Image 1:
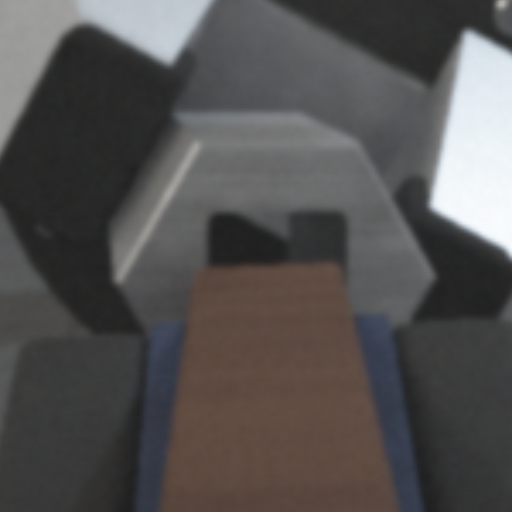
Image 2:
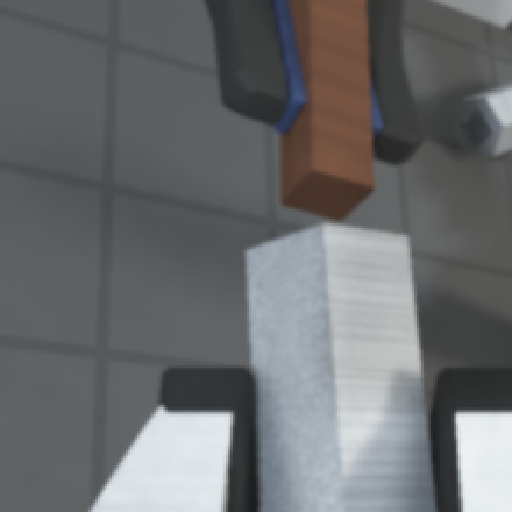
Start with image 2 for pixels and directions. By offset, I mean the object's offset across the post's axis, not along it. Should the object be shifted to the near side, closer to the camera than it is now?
No
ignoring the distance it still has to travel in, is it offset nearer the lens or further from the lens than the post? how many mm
nearer the lens, 2 mm
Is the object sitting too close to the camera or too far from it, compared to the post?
Too close
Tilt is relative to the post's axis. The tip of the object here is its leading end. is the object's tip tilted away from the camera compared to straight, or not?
no
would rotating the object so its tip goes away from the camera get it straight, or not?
yes
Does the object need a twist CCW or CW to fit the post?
It needs a 3° twist CW.
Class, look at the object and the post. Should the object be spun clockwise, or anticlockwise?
clockwise
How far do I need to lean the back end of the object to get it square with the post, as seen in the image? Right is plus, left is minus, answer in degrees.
-3°
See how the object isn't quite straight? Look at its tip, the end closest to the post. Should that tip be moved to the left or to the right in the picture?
Right
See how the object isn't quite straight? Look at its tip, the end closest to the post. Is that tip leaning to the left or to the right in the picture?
Left
